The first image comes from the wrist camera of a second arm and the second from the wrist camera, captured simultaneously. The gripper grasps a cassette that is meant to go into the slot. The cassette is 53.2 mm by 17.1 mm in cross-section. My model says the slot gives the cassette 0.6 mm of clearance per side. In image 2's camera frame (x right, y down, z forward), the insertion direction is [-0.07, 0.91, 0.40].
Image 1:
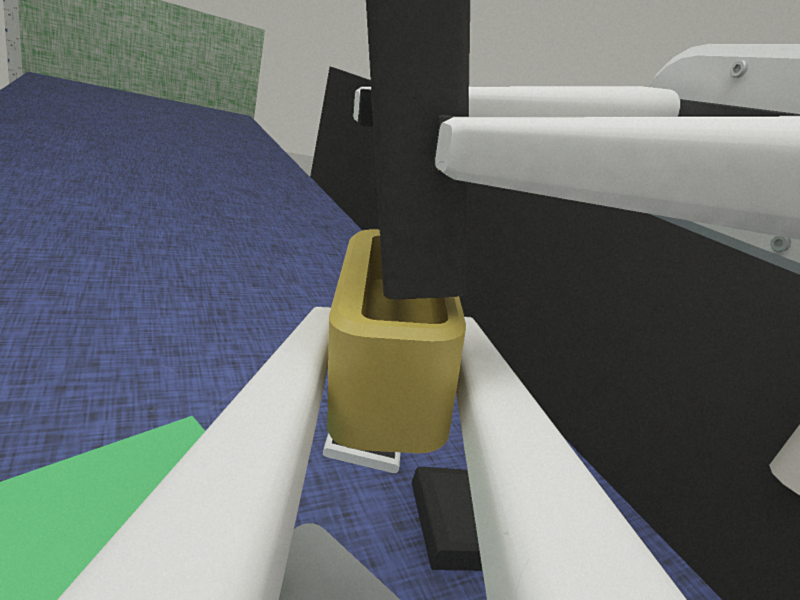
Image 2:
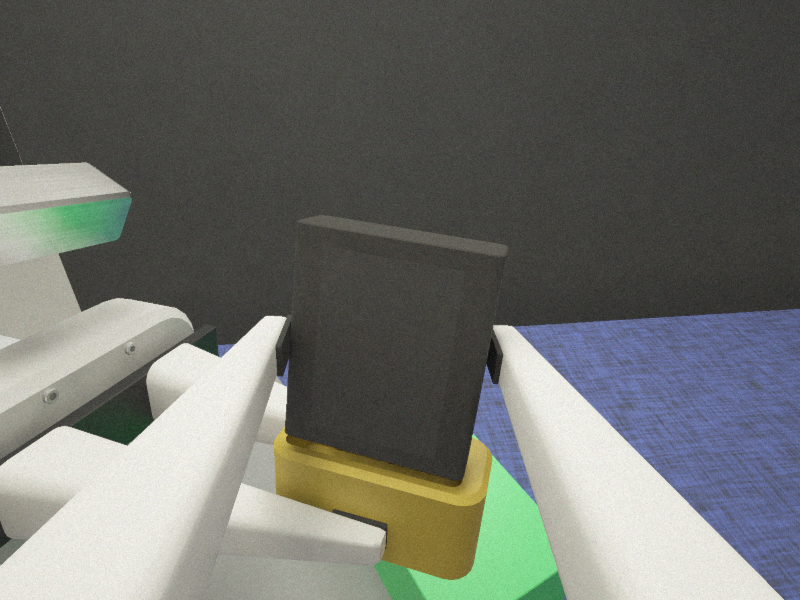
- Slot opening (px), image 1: (403, 271)
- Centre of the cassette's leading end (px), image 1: (418, 255)
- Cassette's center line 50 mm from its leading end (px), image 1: (412, 29)
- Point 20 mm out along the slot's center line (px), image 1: (410, 192)
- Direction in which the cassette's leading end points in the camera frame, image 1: [0.04, 0.91, 0.41]
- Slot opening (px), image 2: (377, 444)
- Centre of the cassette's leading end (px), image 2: (377, 441)
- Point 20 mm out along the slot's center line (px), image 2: (380, 389)
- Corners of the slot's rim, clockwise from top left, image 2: (308, 407), (470, 447), (460, 489), (281, 442)
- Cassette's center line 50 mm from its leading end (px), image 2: (397, 278)
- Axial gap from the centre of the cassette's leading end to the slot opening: 4.2 mm
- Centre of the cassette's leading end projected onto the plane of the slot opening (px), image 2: (376, 452)
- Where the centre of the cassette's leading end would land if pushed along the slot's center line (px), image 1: (416, 270)

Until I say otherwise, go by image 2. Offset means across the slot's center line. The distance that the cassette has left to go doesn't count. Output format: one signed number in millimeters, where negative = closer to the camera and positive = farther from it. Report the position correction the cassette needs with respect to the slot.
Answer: 3.5

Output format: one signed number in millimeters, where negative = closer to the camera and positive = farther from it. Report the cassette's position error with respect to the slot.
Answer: -3.5

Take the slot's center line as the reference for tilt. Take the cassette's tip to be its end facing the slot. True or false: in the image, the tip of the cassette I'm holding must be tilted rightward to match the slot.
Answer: True

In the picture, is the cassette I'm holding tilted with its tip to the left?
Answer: Yes

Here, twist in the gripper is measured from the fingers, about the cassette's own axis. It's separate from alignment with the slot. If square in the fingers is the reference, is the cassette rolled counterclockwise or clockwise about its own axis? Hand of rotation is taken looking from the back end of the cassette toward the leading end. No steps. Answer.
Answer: Clockwise

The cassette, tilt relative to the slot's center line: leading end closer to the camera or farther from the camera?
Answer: Closer

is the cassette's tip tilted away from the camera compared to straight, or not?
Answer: no

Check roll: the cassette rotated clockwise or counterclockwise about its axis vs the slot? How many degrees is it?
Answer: Counterclockwise, 1 deg

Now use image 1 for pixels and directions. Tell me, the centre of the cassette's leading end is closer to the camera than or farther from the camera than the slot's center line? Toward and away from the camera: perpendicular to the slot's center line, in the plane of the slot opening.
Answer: Farther

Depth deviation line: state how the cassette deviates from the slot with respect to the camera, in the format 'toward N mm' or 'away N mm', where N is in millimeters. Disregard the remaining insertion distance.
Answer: away 1.2 mm
